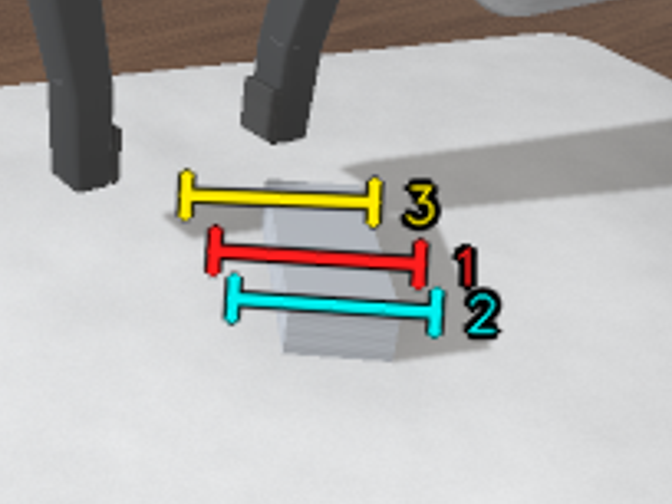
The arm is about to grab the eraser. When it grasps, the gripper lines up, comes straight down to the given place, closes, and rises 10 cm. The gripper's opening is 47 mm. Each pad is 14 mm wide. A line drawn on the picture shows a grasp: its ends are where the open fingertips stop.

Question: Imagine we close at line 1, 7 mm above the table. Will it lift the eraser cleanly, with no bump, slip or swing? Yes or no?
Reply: Yes
